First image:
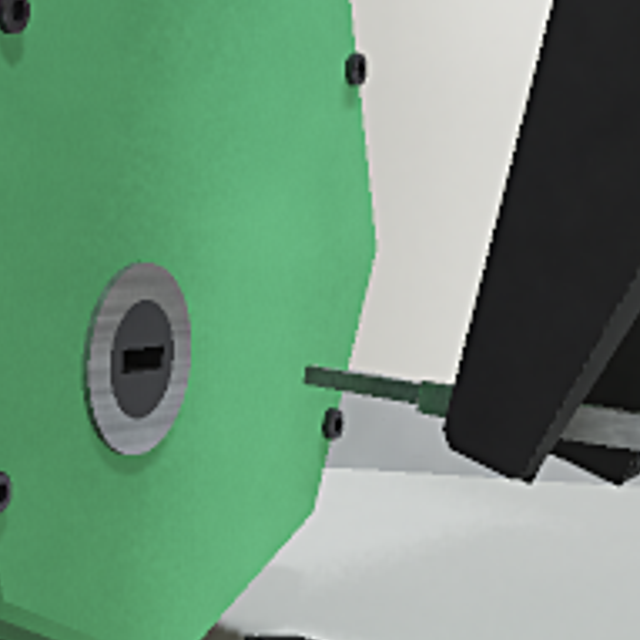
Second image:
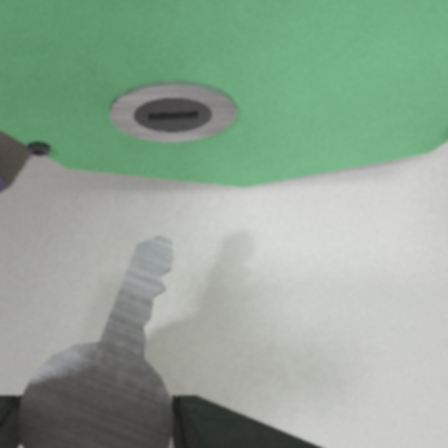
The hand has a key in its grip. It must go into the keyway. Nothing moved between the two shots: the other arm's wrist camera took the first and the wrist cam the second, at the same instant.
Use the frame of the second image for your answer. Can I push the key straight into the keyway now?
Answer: Not yet. Swing the key's rear end 20.5° right and 2.3° towards the camera, pivoting on its tip. Turn it 7.3° counterclockwise, as seen from its rear end. Shift the key 0.14 cm right. Then push it straight in.
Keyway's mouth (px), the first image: (142, 359)
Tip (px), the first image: (315, 375)
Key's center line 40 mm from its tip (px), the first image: (596, 424)
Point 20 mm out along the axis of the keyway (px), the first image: (285, 374)
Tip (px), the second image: (165, 239)
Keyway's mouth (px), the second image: (172, 115)
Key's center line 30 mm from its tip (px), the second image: (106, 392)
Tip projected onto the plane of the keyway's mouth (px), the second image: (165, 115)
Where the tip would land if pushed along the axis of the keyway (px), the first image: (136, 356)
